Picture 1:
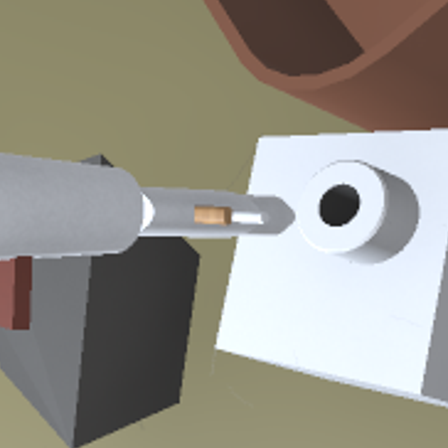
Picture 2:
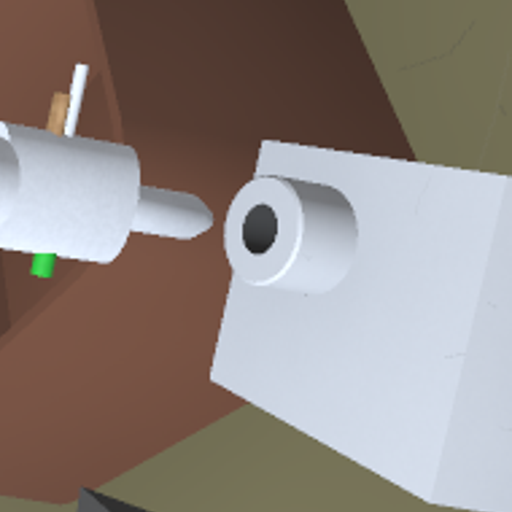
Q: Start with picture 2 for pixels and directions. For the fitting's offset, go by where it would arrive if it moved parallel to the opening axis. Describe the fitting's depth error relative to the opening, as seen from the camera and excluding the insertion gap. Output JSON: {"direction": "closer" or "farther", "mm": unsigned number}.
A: {"direction": "closer", "mm": 5.1}
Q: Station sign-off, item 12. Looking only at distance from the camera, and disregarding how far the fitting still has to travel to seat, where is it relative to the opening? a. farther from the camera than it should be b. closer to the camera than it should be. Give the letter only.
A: b
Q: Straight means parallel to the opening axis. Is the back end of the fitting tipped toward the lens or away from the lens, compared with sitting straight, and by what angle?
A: Toward the lens, 13.4°
